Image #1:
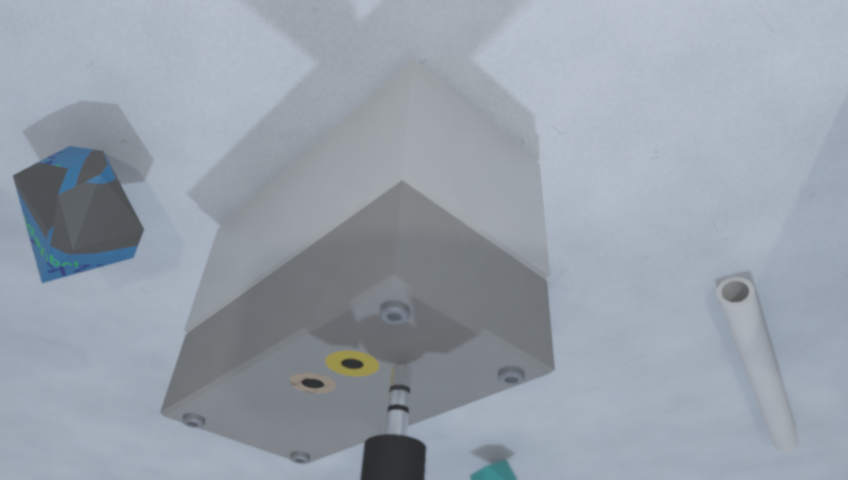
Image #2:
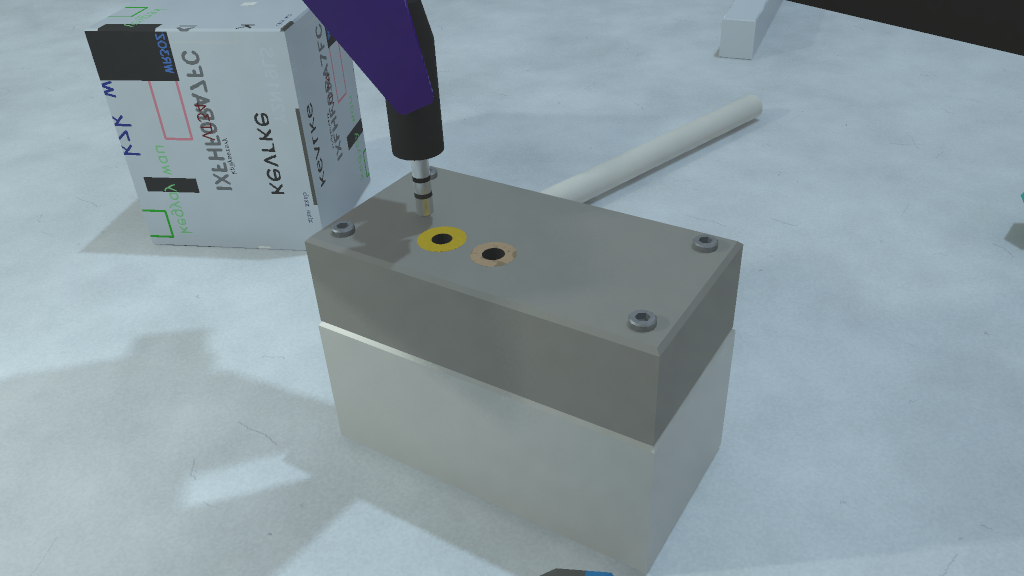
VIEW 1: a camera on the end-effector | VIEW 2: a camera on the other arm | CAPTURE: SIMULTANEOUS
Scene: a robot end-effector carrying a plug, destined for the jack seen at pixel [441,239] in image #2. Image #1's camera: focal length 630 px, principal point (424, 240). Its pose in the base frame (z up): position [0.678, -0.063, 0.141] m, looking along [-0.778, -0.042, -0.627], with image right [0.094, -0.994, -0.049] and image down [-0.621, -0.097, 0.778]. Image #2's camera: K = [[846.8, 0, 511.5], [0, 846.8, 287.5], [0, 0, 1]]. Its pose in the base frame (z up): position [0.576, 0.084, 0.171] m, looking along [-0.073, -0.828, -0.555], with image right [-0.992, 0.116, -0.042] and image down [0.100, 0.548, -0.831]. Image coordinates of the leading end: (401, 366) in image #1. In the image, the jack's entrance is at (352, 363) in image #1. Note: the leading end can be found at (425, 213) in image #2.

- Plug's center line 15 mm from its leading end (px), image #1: (394, 452)
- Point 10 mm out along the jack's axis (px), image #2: (437, 192)
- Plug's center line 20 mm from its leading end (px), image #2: (414, 119)
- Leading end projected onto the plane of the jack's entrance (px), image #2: (426, 218)
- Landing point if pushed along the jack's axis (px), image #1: (402, 360)
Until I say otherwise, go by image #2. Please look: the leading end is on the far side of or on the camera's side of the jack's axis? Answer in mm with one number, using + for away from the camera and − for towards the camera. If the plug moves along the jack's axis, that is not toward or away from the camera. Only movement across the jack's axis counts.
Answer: +8.7
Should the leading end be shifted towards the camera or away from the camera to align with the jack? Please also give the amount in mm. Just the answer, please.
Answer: Towards, 8.7 mm
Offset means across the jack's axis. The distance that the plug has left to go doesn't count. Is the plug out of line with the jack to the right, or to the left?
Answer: left
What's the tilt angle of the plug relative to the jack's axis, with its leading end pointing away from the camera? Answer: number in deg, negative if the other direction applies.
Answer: 0
